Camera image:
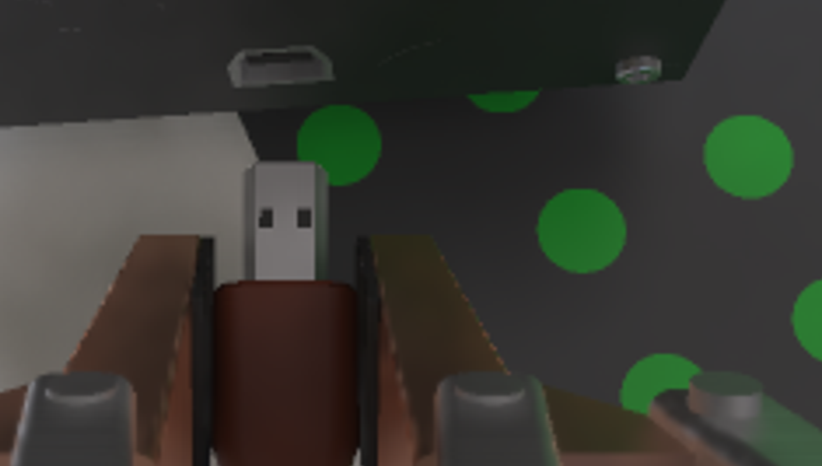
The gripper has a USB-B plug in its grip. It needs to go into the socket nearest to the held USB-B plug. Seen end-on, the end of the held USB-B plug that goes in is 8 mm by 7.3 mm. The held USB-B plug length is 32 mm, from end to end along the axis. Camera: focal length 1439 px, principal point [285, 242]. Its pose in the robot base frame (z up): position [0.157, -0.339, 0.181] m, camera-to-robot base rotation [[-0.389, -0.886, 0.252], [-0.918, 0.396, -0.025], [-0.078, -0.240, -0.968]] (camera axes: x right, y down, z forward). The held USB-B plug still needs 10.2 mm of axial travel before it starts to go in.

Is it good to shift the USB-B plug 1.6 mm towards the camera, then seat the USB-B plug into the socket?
Not yet. Tilt the USB-B plug's rear end 3° right, pivoting on its tip. Twist it 4° counterclockwise, as seen from its rear end. Then make that move, and push it straight in.

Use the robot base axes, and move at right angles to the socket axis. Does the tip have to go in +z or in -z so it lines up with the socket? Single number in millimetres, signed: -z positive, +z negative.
-1.6

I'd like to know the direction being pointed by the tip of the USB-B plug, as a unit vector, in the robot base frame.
[0.92, -0.39, 0.00]

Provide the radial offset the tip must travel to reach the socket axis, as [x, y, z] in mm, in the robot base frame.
[0.0, 0.0, 1.6]

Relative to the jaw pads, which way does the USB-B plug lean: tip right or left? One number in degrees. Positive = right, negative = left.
0

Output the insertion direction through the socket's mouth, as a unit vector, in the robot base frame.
[0.94, -0.35, 0.00]

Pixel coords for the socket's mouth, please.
[279, 66]

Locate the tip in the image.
[285, 171]

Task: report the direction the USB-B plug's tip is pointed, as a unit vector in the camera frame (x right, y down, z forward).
[0.00, -0.97, 0.24]

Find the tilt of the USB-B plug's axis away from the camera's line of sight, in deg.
73

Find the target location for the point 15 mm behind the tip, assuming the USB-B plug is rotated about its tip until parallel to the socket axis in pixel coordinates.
[292, 323]

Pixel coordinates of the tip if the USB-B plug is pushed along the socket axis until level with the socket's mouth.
[280, 72]
